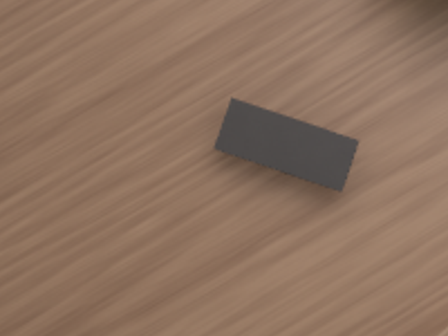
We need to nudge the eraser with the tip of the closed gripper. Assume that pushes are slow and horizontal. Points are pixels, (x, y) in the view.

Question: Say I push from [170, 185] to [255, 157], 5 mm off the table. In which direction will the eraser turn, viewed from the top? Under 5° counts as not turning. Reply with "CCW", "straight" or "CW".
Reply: CW
